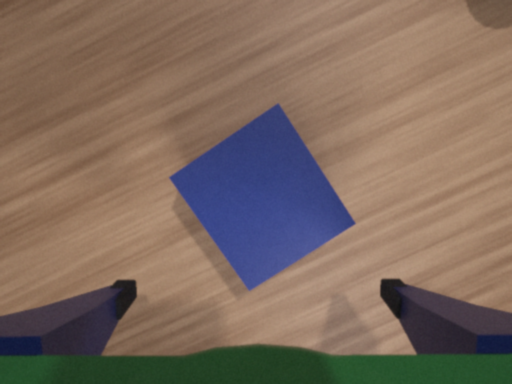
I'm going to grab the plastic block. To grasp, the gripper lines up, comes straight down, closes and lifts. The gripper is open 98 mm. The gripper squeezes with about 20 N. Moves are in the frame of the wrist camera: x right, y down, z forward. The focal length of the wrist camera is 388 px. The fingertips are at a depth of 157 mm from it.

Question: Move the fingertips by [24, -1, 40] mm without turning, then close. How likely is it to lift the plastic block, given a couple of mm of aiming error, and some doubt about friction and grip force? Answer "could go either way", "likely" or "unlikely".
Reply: unlikely

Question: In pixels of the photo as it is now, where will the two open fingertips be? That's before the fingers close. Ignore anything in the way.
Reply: [208, 266] and [401, 265]

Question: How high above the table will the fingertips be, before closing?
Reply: 20 mm

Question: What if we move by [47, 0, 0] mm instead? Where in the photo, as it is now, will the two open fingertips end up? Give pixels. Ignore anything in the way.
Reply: [252, 288] and [495, 287]

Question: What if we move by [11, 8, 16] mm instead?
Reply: [173, 297] and [393, 296]

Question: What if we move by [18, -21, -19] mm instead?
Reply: [170, 242] and [446, 241]
